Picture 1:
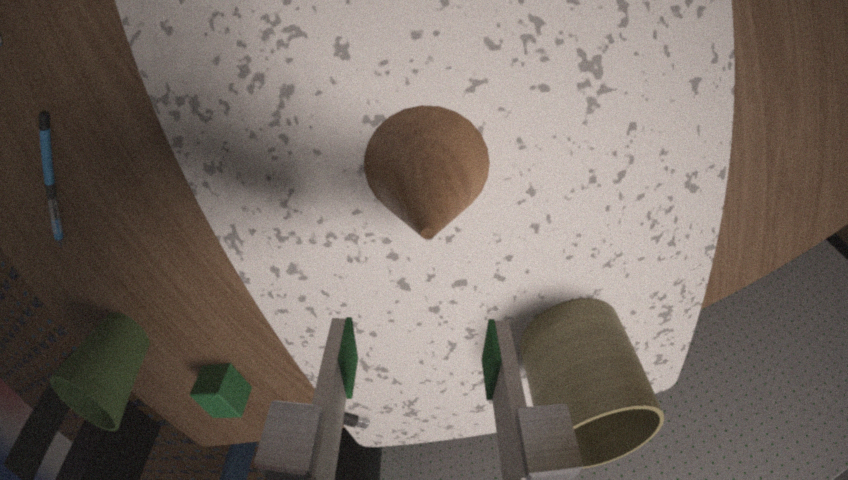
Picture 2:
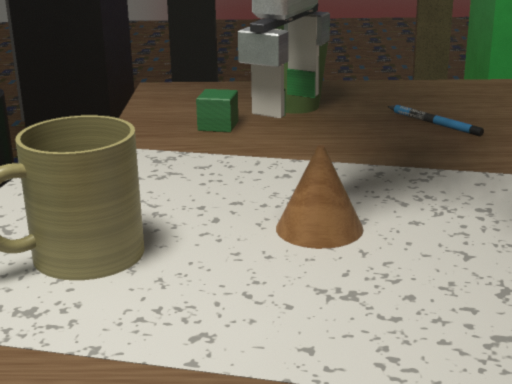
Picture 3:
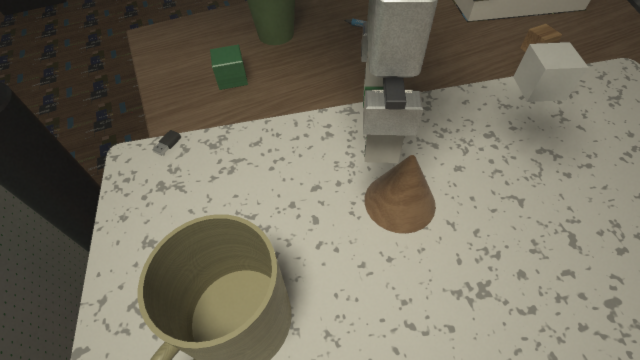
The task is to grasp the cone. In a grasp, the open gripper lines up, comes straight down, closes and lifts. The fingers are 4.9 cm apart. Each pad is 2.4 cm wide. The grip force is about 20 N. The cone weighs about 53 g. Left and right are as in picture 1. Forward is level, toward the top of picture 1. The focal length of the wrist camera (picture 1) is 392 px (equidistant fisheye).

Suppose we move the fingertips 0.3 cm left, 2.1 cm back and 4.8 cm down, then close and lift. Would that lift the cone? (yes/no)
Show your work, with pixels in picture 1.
Open fingertips: [367, 295] and [464, 297]
Their height above the table: 4.7 cm
Way in: clear.
Between the pads: nothing. They close 2.7 cm to the side of it.
Answer: no

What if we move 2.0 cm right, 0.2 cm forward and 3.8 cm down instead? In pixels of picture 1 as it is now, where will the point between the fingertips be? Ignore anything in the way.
[465, 273]

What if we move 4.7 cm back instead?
[420, 406]

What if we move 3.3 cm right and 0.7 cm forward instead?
[509, 325]

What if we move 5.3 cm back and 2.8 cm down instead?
[421, 368]

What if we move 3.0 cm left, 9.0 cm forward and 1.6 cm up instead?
[283, 113]

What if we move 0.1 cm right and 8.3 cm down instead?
[423, 226]

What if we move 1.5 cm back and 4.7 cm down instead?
[421, 290]
